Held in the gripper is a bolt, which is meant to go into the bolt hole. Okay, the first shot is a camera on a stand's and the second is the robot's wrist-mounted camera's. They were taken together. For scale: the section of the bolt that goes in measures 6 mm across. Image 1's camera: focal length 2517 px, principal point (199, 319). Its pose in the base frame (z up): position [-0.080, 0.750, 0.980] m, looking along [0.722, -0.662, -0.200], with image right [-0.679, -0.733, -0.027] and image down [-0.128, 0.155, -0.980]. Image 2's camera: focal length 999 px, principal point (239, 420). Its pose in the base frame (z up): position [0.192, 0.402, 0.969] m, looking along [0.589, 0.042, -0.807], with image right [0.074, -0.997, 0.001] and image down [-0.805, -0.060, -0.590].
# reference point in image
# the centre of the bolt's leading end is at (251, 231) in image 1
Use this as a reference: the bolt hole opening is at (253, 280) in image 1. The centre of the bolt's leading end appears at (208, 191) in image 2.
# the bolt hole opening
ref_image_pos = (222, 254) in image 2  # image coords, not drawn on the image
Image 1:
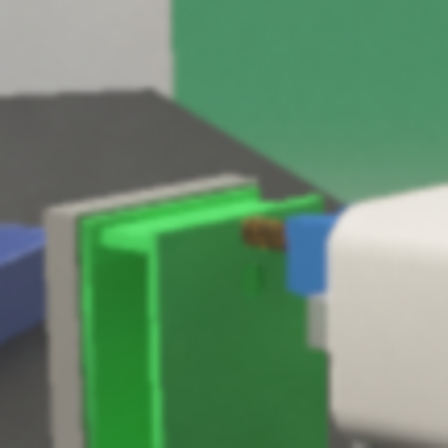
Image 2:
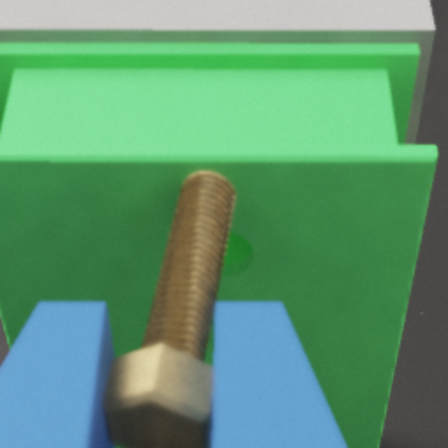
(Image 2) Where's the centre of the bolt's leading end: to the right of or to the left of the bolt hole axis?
Left

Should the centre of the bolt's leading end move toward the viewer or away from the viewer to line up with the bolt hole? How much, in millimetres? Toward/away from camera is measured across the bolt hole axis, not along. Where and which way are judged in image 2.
Away, 10 mm
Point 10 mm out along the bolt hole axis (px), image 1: (291, 285)
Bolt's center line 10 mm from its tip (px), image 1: (284, 237)
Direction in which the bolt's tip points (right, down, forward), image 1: [-0.64, -0.13, 0.76]
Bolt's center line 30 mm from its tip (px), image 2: (158, 418)
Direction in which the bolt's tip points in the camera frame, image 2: [0.13, -0.80, 0.59]
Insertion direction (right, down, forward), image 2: [0.00, -0.81, 0.59]
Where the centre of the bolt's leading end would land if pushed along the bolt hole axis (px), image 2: (208, 186)
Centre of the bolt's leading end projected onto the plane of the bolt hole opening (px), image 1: (247, 231)
